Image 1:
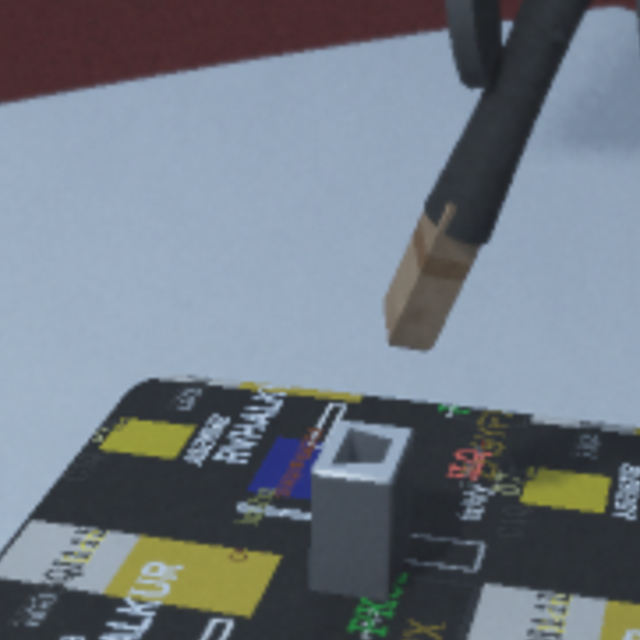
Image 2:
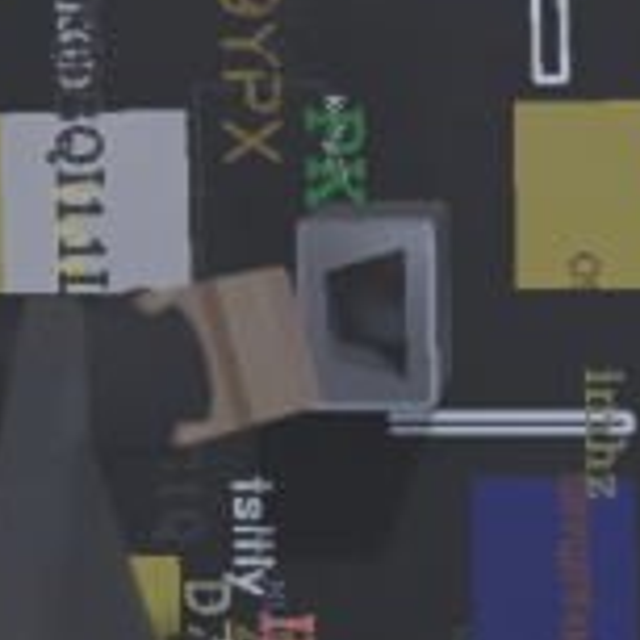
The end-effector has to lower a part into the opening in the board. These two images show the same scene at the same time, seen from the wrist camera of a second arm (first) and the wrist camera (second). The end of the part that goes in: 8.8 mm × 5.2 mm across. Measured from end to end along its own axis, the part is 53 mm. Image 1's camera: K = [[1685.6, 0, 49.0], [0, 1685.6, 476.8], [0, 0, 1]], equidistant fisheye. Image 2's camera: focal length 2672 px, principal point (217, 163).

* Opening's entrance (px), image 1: (364, 448)
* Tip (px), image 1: (405, 334)
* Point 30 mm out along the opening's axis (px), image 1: (368, 189)
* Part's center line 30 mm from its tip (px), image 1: (517, 87)
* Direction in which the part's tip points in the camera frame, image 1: [-0.28, 0.77, 0.57]
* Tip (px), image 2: (275, 343)
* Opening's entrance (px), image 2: (365, 314)
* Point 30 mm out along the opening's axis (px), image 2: (311, 377)
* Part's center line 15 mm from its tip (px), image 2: (147, 374)
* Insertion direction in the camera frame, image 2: [0.16, -0.06, 0.99]
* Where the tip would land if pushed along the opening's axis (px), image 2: (303, 316)
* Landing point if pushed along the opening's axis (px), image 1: (401, 452)
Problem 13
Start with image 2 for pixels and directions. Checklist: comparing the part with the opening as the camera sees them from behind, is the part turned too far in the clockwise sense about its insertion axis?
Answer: No
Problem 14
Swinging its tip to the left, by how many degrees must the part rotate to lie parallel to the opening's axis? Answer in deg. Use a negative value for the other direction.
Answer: +21.4
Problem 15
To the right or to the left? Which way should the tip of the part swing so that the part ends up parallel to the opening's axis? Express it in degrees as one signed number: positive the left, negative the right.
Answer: +21.4
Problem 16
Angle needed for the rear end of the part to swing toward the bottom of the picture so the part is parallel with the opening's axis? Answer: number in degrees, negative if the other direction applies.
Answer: -0.5
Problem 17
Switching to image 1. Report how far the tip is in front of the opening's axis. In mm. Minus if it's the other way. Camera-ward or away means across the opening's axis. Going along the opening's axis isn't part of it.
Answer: +1
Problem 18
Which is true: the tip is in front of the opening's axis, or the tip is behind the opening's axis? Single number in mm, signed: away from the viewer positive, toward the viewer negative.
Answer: -1
